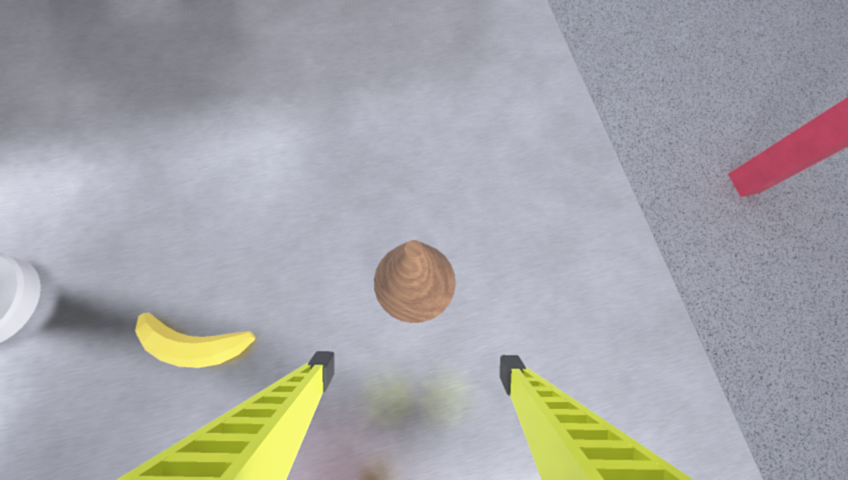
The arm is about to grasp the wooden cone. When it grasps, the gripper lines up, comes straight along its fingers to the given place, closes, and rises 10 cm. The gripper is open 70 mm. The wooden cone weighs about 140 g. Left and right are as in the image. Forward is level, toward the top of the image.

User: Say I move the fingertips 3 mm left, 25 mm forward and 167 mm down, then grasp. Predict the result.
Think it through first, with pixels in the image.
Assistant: Open fingertips: (372, 336) and (454, 338)
Their height above the table: 40 mm
Way in: clear.
Between the pads: nothing. They close 35 mm to the side of it.
Answer: The fingers miss it, and close on air.

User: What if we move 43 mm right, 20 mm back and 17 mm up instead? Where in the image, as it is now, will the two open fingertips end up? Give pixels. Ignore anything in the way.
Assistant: (439, 418) and (628, 421)

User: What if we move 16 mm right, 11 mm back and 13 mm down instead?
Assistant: (375, 390) and (531, 393)

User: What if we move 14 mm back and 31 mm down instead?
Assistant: (345, 393) and (488, 396)

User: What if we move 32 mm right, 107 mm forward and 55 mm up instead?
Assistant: (410, 64) and (593, 69)

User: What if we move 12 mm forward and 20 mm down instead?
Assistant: (345, 338) and (489, 341)

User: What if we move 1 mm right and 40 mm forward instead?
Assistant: (344, 271) and (497, 274)

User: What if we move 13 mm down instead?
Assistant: (340, 363) and (493, 366)

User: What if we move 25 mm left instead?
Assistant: (276, 363) and (441, 366)
